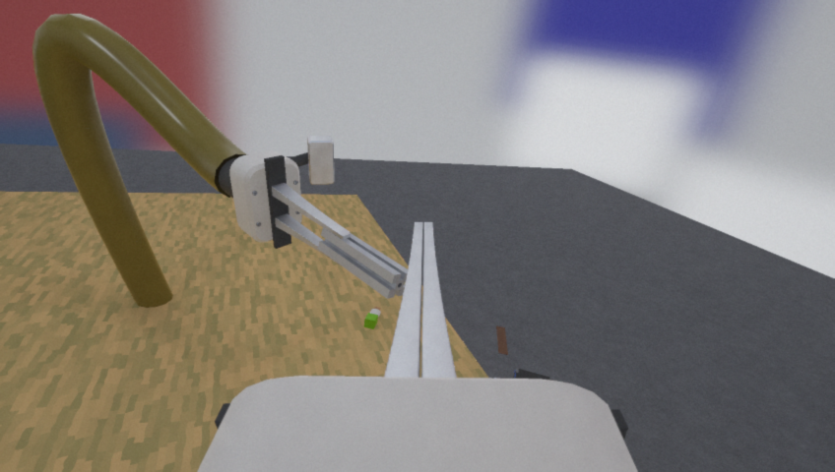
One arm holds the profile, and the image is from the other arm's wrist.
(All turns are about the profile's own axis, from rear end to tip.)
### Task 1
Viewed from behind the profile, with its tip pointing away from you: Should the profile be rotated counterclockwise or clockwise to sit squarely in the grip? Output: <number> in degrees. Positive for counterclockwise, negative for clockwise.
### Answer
-18.2
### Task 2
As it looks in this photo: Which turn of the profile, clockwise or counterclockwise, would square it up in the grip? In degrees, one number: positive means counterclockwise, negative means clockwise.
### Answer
18.2
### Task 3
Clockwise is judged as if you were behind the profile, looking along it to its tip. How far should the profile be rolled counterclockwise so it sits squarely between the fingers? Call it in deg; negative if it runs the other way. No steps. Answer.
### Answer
-18.2
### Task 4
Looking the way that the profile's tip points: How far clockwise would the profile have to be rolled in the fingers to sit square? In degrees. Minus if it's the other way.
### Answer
18.2
